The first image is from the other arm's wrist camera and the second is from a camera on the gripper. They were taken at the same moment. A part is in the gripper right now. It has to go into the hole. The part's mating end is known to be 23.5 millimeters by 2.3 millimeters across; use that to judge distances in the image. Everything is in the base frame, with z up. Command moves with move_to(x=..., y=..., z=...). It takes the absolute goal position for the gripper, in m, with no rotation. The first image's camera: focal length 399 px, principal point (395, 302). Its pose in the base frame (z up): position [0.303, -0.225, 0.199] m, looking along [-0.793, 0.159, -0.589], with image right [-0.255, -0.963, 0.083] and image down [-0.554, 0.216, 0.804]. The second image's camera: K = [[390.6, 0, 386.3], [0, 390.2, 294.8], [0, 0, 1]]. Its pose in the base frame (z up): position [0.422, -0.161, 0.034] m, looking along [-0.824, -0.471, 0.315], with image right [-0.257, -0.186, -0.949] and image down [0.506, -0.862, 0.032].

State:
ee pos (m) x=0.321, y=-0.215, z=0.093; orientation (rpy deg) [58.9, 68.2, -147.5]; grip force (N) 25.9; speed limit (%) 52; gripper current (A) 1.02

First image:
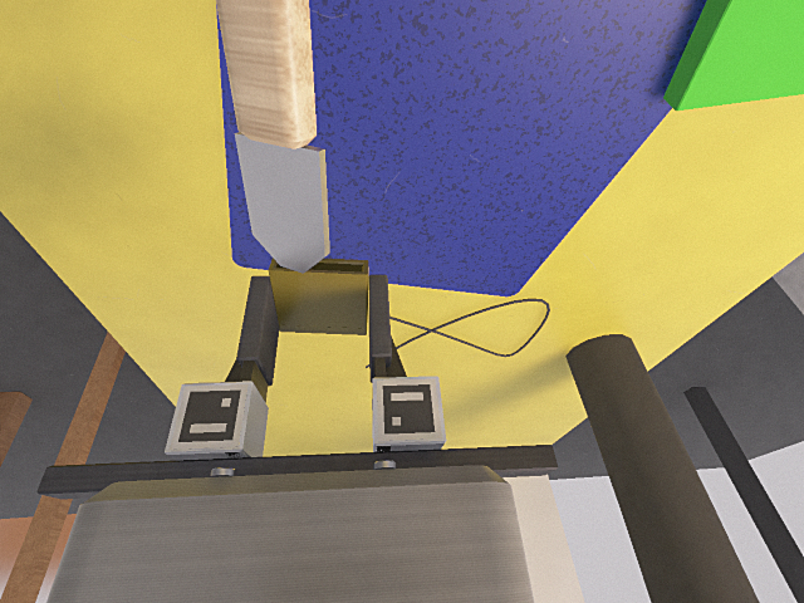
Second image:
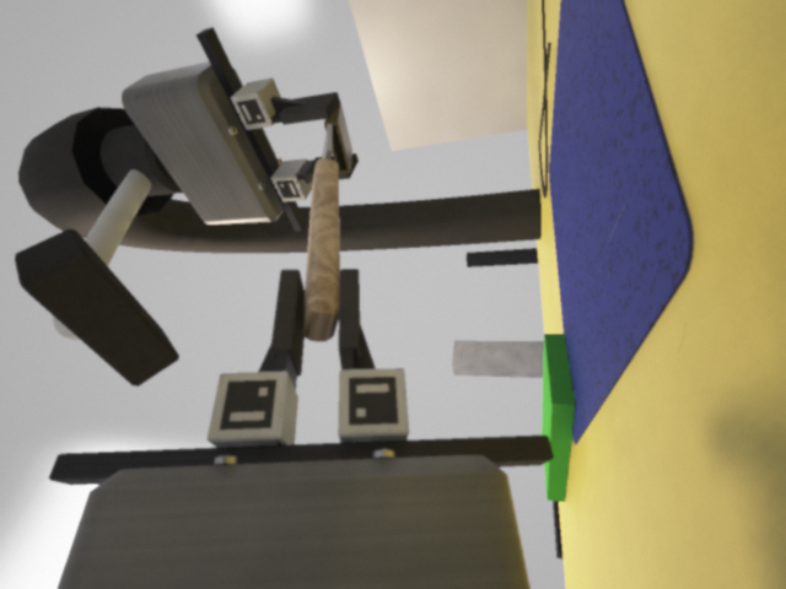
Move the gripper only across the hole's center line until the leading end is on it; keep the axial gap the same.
move_to(x=0.318, y=-0.221, z=0.089)
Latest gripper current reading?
1.02 A
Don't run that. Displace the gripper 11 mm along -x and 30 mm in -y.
move_to(x=0.310, y=-0.245, z=0.093)
